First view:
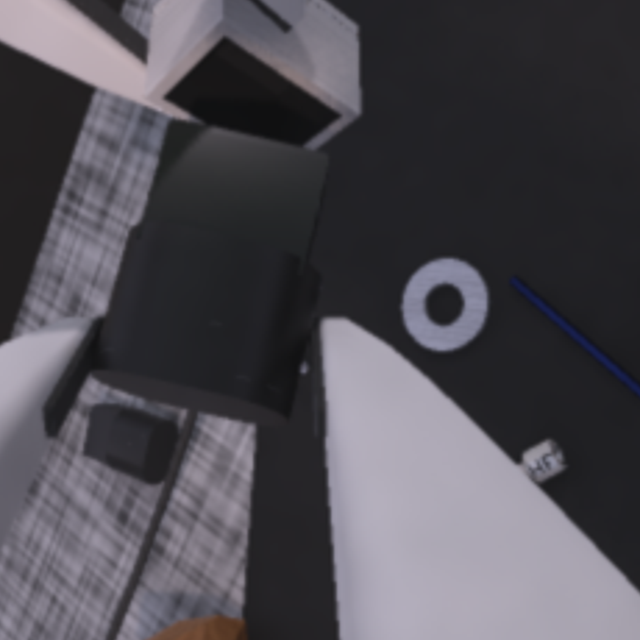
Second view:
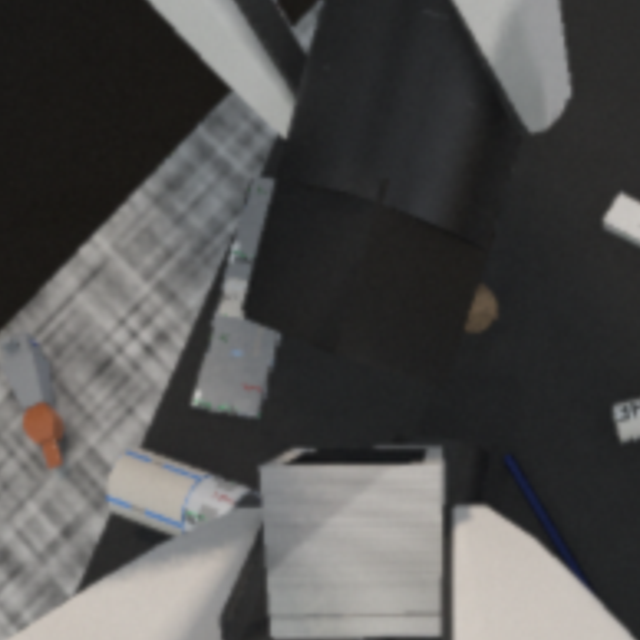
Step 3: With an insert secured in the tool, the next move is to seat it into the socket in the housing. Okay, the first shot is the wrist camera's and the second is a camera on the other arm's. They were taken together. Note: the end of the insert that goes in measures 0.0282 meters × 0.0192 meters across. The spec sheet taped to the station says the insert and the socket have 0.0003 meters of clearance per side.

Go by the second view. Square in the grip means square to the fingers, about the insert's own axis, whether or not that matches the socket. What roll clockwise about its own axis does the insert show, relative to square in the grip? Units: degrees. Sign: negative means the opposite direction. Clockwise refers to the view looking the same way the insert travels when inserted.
1
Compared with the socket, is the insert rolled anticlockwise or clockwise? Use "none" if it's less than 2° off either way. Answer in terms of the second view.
Anticlockwise
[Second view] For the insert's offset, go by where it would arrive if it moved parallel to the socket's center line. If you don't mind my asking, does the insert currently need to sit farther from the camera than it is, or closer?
farther
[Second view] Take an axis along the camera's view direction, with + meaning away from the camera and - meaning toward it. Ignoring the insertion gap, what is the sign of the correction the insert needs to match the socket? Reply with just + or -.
+
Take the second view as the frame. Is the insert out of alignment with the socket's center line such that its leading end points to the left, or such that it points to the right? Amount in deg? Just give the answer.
19° left
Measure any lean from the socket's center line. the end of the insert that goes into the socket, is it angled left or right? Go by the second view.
left
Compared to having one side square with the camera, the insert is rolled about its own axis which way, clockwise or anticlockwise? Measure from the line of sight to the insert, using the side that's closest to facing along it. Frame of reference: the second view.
Anticlockwise
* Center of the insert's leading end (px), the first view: (251, 159)
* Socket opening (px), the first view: (253, 106)
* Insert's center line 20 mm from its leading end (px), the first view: (225, 261)
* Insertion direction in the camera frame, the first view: [0.00, -0.91, 0.41]
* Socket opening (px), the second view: (360, 456)
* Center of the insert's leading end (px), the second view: (340, 353)
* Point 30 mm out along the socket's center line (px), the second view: (351, 245)
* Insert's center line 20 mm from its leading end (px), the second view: (380, 214)
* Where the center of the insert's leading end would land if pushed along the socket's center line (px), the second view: (345, 457)
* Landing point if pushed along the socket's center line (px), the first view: (253, 96)
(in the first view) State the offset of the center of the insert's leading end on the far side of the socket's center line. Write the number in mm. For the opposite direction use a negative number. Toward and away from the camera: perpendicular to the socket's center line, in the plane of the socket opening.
-2.8
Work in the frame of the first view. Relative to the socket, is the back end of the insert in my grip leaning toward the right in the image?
No
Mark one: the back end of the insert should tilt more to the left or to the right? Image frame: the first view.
right
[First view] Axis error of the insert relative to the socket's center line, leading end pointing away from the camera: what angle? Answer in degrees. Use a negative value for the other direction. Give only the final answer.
-15
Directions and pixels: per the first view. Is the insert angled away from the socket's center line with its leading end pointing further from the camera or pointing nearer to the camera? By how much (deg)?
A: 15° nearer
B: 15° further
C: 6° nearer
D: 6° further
A
